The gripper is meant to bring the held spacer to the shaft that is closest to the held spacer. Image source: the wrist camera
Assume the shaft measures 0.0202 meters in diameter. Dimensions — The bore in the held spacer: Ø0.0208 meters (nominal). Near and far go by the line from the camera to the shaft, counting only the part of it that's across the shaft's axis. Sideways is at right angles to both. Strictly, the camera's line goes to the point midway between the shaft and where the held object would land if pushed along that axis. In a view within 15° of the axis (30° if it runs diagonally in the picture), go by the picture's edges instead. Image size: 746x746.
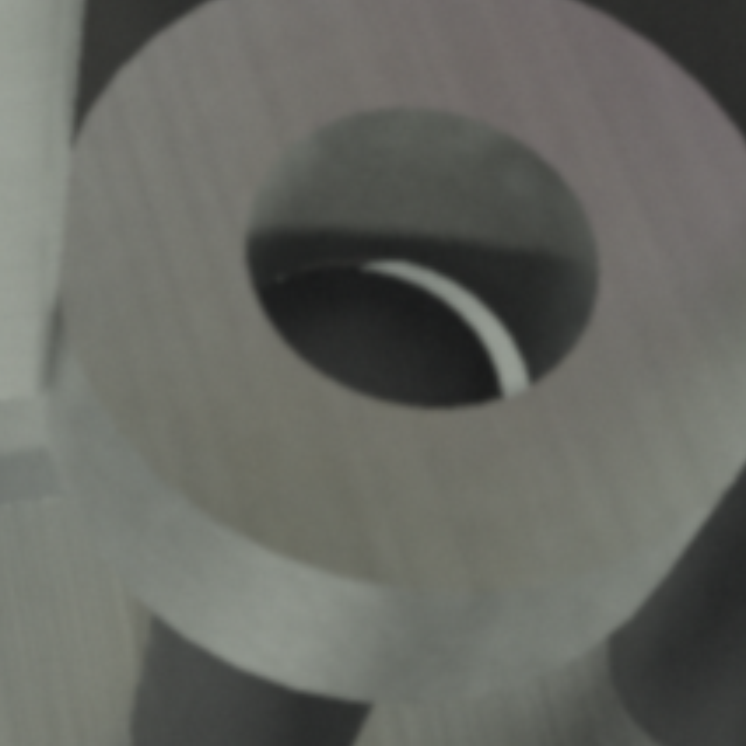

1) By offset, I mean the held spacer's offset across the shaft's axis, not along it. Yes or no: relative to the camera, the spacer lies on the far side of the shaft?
No
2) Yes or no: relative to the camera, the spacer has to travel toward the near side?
No
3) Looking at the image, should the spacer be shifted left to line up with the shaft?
Yes
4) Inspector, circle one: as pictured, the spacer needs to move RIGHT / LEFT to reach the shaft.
Left
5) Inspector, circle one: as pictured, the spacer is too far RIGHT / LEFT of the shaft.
Right
